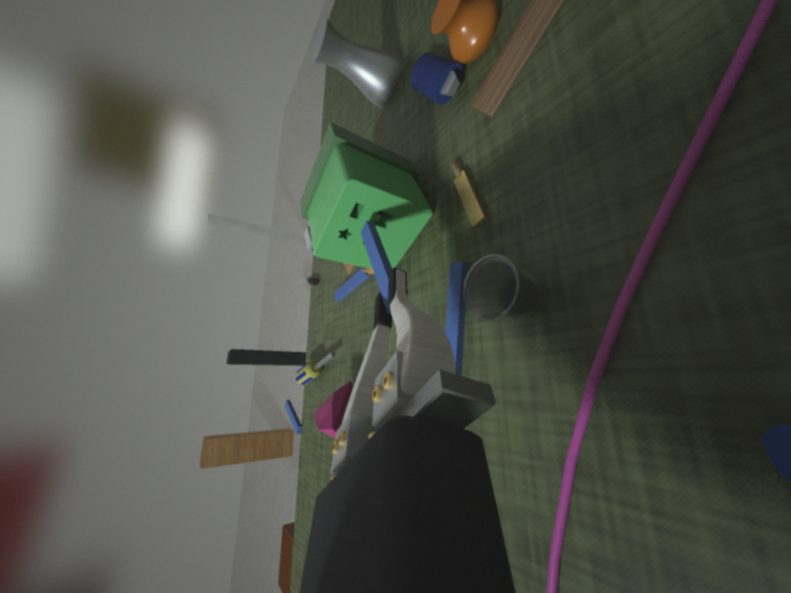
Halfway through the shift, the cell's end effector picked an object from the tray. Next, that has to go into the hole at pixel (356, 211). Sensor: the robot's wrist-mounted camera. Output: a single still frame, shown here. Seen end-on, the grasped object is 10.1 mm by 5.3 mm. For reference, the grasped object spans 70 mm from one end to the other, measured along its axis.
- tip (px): [367, 227]
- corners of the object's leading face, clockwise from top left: [366, 220], [373, 222], [367, 234], [360, 232]
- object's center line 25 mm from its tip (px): [376, 252]
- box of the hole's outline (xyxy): [348, 202, 365, 219]
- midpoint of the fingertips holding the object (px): [390, 285]
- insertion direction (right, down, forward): [-0.26, -0.76, 0.60]
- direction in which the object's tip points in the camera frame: [-0.28, -0.73, 0.62]
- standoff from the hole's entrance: 7 mm
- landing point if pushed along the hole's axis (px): [365, 221]
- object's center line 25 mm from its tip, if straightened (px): [375, 253]
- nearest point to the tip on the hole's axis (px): [358, 217]
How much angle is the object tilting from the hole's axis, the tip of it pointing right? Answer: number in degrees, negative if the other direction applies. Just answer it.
-1
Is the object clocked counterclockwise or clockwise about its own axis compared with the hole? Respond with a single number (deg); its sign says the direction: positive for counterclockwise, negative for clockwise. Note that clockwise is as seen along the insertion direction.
3
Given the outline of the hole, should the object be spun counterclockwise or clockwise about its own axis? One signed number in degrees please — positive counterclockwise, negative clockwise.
-3
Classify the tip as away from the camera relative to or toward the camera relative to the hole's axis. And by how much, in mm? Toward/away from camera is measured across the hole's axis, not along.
away, 10 mm
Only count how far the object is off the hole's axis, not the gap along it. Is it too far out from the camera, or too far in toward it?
Too far out from the camera, 10 mm.
